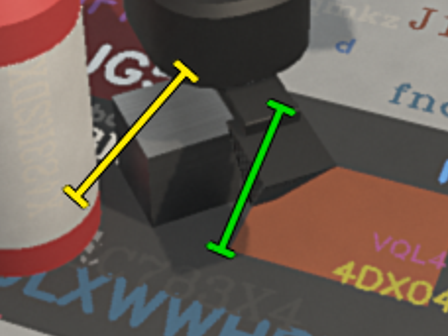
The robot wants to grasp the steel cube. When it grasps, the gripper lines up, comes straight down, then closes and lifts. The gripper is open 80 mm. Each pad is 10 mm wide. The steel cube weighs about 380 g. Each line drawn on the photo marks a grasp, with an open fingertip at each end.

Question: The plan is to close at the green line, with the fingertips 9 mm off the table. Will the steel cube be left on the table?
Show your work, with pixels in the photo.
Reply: Open fingertips: [220, 250] and [281, 107]
Way in: clear.
The fingers overlap it by 27 mm from their tips.
They meet a corner or a slope.
That's too steep for friction to hold.
Answer: Yes.
